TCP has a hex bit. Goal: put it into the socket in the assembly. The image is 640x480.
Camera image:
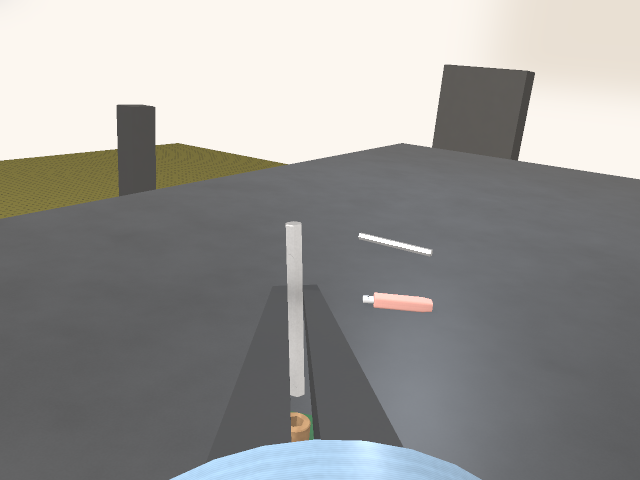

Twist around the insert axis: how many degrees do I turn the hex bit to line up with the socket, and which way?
14°, clockwise

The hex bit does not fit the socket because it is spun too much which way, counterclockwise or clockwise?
counterclockwise

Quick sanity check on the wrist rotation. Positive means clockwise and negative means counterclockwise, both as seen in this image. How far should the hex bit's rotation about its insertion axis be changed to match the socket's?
14°

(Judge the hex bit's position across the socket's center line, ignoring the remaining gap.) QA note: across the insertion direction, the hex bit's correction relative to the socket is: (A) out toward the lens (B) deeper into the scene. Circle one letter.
A

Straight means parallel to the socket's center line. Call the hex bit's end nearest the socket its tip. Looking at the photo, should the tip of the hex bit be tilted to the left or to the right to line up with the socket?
To the left.

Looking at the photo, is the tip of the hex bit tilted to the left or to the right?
To the right.

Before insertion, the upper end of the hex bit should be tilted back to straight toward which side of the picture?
Right
